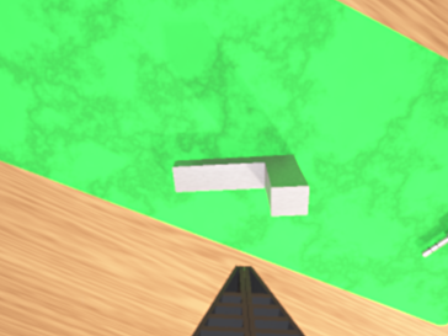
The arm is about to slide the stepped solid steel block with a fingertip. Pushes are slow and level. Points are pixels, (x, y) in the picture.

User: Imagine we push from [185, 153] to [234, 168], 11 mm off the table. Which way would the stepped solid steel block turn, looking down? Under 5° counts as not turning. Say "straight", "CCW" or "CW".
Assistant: CCW
